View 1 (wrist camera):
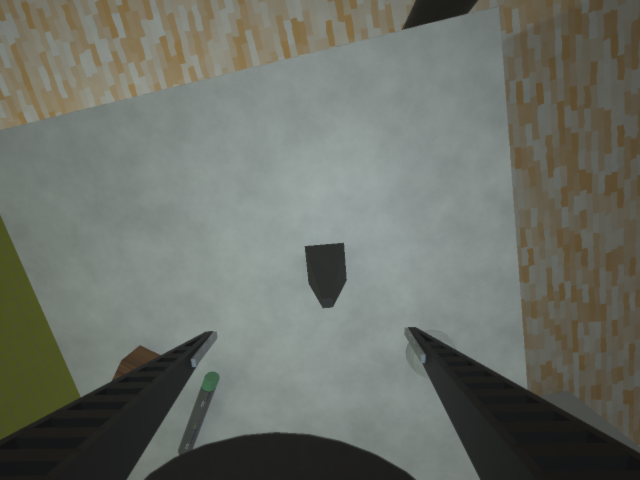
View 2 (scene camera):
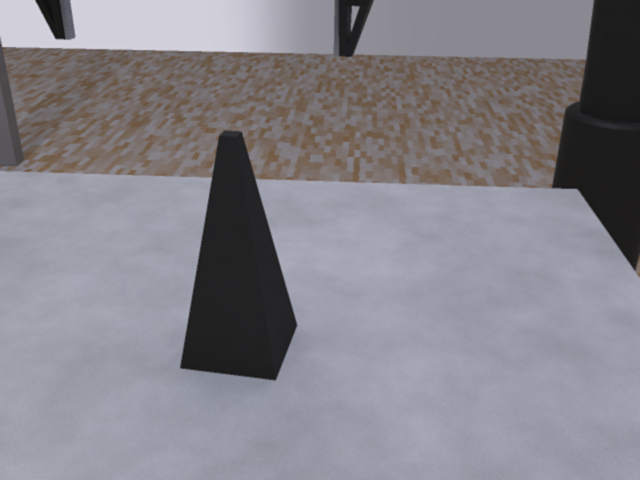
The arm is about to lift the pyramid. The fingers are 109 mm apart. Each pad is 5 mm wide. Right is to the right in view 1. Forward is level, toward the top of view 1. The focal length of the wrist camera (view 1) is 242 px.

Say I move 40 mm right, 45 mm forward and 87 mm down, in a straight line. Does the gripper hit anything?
No.
